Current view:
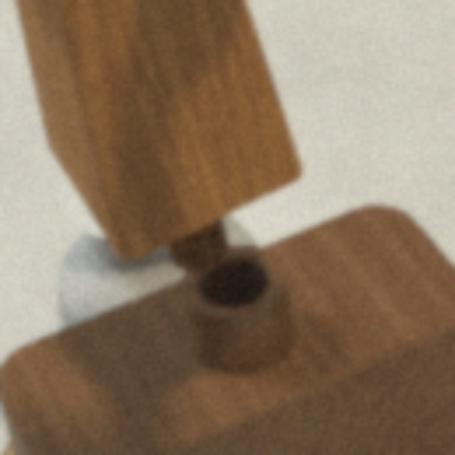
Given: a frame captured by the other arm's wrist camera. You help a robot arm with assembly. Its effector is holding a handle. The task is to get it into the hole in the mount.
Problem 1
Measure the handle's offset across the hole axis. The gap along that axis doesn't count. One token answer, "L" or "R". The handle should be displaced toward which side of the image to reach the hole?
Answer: R
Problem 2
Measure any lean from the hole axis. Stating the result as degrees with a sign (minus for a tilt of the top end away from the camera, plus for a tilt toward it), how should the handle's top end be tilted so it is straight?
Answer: -6°
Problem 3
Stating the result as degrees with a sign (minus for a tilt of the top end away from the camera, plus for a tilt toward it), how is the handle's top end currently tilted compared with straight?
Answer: +6°
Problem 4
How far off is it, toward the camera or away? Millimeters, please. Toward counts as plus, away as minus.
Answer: +5.1 mm
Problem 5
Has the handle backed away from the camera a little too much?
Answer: No
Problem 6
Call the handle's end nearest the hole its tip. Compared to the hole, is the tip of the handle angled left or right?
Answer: Right.
